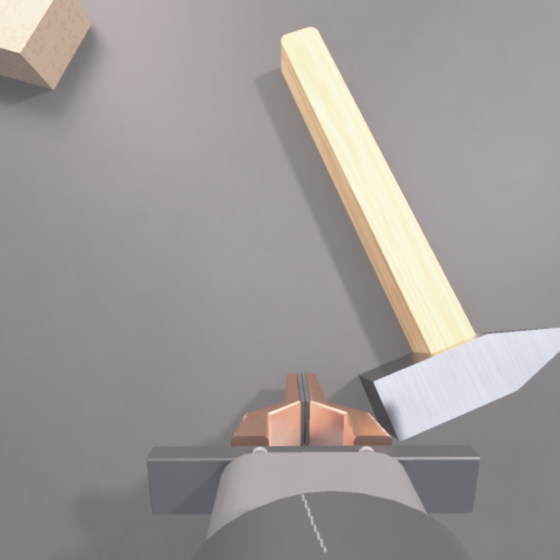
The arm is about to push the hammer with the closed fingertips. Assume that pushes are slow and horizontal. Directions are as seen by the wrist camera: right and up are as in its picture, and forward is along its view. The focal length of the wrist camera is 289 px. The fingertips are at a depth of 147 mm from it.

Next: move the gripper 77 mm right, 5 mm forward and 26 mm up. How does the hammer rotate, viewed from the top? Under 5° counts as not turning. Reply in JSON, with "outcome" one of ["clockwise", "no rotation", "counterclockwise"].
{"outcome": "no rotation"}
